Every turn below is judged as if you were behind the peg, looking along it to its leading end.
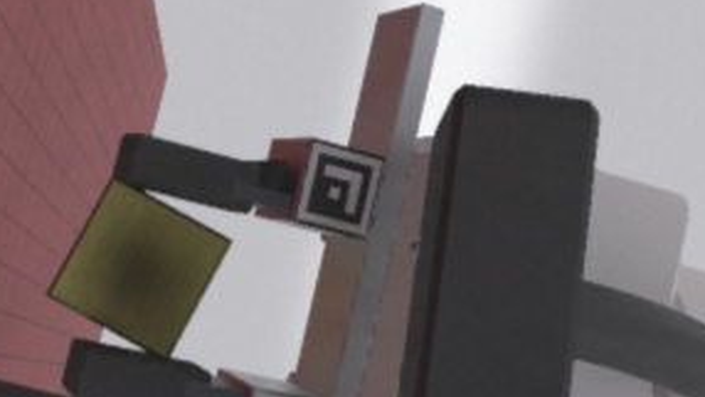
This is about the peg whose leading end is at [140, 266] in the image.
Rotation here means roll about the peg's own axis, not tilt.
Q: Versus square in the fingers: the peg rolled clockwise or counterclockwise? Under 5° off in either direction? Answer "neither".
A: counterclockwise
